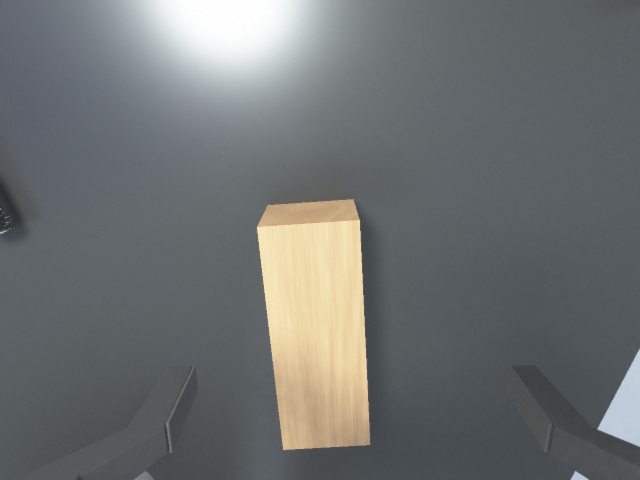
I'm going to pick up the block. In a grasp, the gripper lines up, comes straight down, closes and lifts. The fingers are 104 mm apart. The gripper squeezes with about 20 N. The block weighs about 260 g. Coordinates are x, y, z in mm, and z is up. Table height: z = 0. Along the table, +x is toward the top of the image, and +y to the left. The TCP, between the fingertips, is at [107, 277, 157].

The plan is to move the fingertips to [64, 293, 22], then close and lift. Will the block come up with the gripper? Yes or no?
Yes

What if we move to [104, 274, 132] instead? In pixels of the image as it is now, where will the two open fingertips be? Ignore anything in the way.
[222, 347] and [489, 347]

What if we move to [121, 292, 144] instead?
[160, 323] and [454, 322]

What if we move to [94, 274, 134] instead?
[221, 372] and [487, 372]

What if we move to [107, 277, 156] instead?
[197, 377] and [506, 377]
